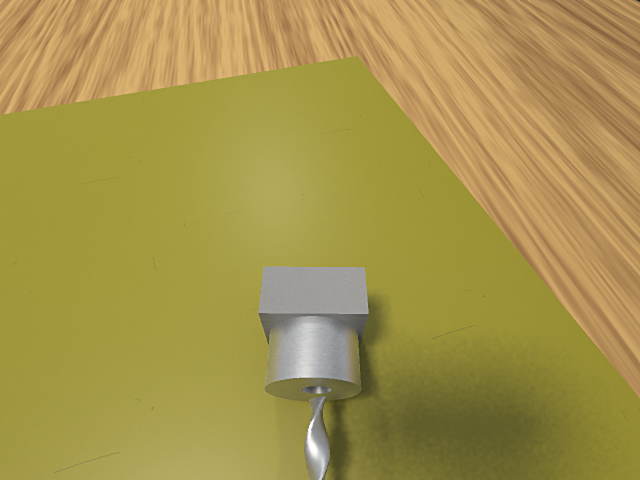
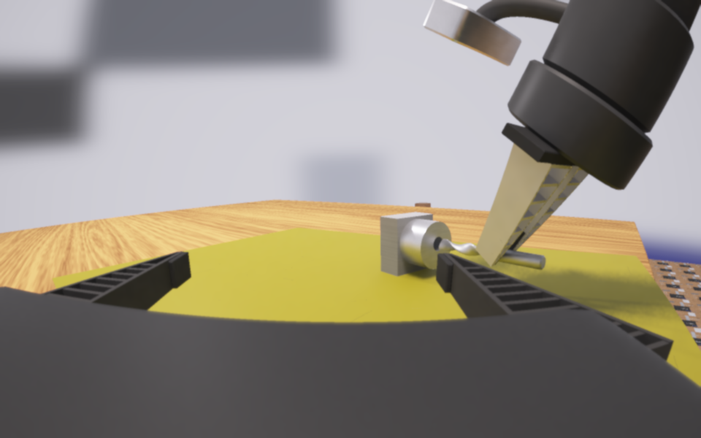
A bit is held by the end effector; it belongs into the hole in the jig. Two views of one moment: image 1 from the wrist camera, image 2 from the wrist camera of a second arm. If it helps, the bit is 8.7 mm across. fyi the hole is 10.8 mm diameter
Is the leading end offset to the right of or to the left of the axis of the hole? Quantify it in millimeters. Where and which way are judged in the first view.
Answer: 0 mm
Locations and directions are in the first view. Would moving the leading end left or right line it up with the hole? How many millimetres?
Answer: 0 mm
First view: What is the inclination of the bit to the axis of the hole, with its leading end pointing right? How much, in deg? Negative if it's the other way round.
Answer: 0
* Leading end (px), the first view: [317, 398]
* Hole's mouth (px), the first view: [316, 390]
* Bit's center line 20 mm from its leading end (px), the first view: [317, 464]
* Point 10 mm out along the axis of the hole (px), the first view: [316, 420]
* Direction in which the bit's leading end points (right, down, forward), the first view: [0.00, -0.80, 0.59]
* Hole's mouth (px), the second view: [438, 243]
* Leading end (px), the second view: [441, 244]
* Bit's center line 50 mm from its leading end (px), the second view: [500, 255]
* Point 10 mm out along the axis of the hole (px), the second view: [448, 245]
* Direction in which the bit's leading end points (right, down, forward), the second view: [-0.57, -0.09, 0.82]
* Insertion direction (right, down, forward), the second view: [-0.57, -0.09, 0.82]
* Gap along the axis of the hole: 3 mm
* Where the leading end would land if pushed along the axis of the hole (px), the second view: [438, 243]
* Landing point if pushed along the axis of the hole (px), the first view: [317, 389]
